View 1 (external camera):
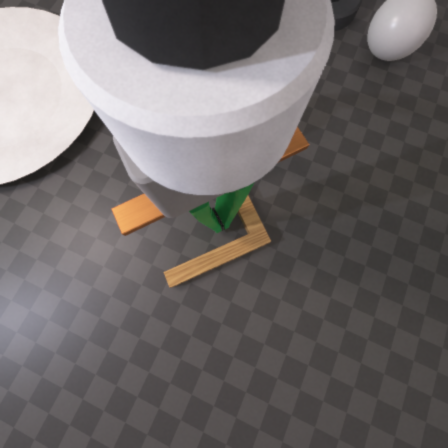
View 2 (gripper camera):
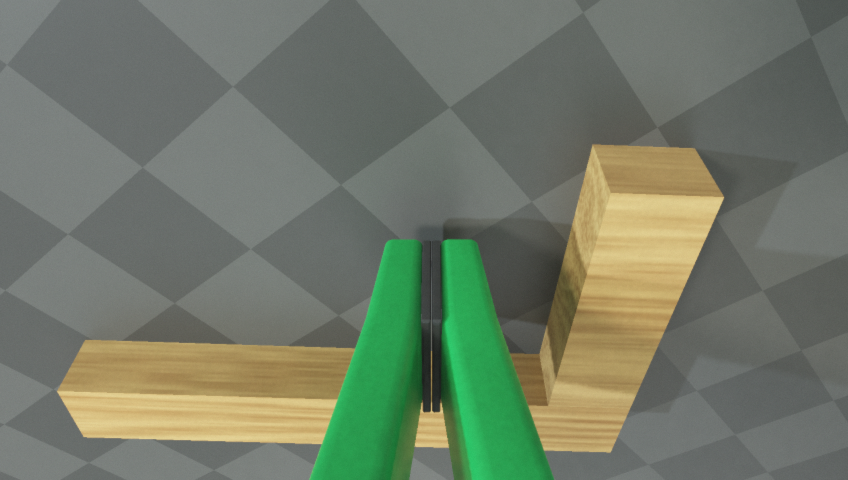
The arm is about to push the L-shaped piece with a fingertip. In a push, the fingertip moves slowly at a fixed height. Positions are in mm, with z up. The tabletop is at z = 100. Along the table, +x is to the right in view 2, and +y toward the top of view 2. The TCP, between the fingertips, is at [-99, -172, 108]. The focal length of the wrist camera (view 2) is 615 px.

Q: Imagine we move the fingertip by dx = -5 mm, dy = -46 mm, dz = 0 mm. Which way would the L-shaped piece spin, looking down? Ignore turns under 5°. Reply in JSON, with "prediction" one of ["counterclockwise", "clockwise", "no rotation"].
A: {"prediction": "no rotation"}

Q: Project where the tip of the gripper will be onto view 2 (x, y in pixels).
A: [409, 434]

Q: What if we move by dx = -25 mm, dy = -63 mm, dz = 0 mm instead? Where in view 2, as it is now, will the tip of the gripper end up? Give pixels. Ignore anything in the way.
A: [327, 472]

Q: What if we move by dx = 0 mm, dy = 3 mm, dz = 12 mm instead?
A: [431, 328]
